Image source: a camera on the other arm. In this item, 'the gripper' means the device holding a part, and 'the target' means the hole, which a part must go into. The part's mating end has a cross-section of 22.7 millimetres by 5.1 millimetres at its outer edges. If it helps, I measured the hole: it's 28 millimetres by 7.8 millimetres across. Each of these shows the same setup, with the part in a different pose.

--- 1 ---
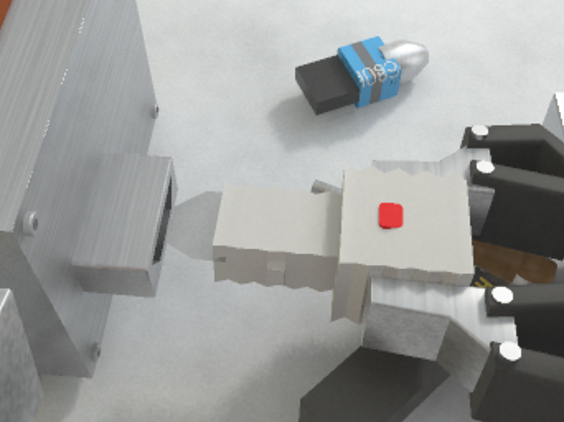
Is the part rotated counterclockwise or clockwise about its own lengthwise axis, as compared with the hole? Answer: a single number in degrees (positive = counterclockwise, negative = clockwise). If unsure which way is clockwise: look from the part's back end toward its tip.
-7
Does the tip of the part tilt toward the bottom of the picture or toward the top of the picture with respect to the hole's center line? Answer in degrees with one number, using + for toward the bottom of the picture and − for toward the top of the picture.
-1
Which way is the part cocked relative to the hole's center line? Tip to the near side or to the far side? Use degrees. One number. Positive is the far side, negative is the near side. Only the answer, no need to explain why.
-1
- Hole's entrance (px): (163, 226)
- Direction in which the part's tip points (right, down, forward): [-0.99, -0.09, 0.05]

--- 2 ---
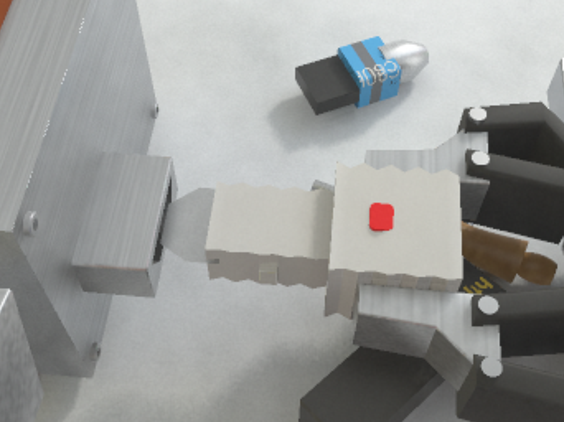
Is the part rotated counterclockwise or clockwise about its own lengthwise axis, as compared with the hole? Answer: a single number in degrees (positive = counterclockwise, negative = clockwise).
0
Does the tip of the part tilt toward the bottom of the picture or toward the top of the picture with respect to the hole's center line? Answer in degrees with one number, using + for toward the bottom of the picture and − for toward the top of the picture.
0
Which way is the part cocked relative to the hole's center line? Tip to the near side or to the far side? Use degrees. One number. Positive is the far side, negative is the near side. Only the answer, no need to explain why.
0
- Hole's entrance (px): (163, 226)
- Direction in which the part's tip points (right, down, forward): [-0.99, -0.08, 0.06]
